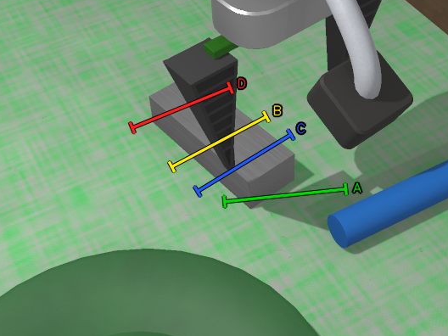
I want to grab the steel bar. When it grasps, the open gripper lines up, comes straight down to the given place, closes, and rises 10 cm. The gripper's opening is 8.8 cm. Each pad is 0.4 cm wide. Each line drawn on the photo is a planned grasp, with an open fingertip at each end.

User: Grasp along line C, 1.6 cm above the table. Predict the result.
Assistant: It swings in the fingers, since they grip too far from its center of mass.
